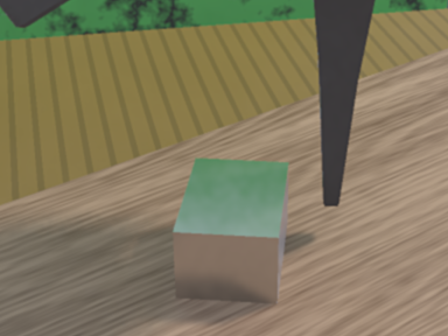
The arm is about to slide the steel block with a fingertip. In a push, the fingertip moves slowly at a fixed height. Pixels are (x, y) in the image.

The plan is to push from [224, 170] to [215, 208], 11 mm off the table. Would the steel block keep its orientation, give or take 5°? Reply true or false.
false
